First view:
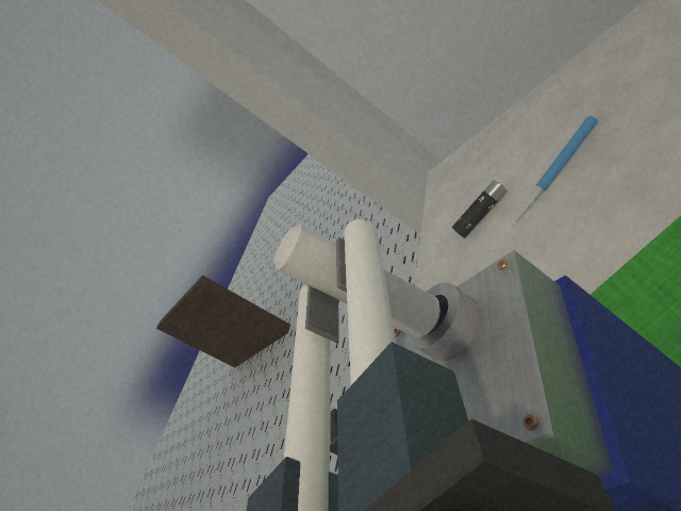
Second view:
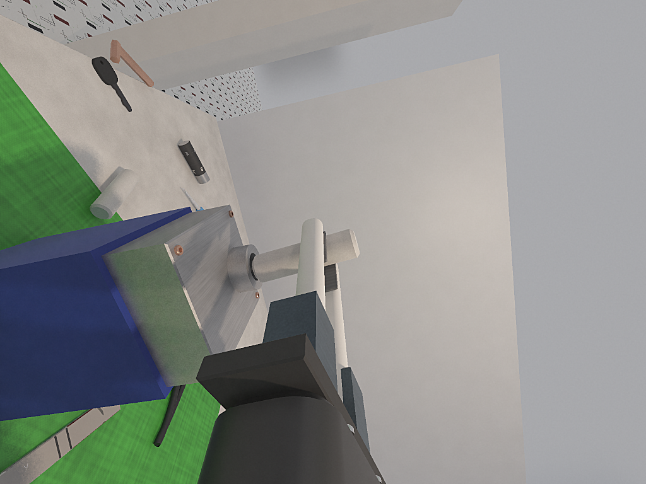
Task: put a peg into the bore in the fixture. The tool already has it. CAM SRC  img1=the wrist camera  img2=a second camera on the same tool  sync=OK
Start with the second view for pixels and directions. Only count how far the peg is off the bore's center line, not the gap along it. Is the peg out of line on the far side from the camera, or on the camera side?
On the camera side, 3.5 mm.

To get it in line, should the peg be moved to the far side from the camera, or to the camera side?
To the far side from the camera, 3.5 mm.

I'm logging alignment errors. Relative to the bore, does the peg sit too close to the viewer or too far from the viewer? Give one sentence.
It sits too close to the viewer.

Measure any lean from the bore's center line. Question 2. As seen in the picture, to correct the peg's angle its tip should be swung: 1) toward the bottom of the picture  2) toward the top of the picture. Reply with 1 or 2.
2

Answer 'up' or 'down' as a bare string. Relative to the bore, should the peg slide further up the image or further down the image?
up

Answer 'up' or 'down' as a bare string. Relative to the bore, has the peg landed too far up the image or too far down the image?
down

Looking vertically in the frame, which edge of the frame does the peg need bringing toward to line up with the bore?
The top edge

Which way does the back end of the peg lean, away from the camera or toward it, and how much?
Toward the camera, 3 degrees.

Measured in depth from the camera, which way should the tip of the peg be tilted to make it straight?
Toward the camera

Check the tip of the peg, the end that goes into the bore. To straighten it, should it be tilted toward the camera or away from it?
Toward the camera
